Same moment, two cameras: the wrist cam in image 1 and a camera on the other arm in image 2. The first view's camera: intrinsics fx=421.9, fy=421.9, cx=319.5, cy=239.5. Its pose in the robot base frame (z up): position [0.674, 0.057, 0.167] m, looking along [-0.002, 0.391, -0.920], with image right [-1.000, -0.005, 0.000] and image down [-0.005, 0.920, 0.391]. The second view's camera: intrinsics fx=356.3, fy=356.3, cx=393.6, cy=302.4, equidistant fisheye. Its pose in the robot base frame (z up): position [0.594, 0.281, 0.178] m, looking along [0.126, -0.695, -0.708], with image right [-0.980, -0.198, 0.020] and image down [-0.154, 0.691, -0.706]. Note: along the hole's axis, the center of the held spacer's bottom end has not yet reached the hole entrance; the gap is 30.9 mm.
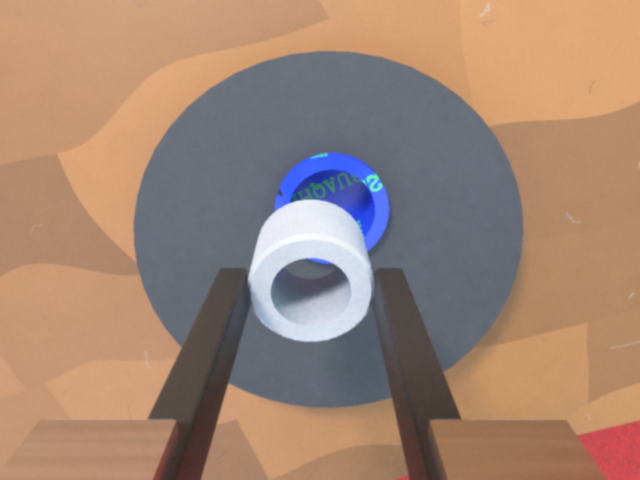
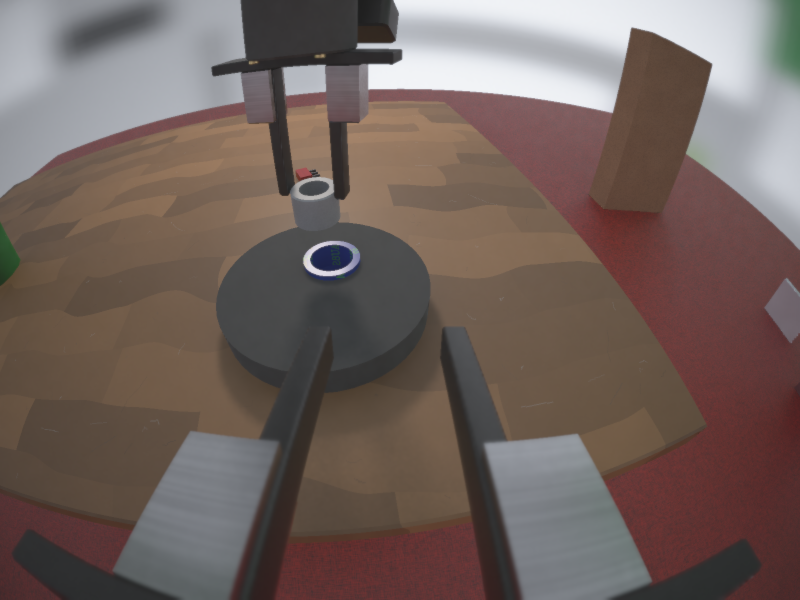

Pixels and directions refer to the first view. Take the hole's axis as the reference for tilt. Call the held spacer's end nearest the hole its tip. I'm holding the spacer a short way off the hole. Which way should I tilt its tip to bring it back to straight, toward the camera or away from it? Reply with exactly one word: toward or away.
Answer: away
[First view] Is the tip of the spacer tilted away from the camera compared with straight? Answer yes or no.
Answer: no
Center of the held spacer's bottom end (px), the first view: (310, 249)
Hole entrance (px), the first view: (331, 212)
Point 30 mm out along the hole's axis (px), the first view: (334, 248)
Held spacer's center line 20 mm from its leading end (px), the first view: (311, 290)
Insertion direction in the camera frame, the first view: [0.00, -0.39, 0.92]
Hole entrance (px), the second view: (331, 257)
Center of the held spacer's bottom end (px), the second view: (317, 217)
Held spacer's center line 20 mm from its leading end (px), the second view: (314, 189)
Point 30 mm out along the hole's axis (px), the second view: (327, 219)
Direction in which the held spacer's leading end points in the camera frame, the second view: [-0.03, 0.66, 0.75]
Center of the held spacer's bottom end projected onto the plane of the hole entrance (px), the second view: (322, 256)
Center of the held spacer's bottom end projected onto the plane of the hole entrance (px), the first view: (312, 212)
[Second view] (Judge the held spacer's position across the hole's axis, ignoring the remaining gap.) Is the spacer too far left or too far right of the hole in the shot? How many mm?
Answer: Left, 6 mm
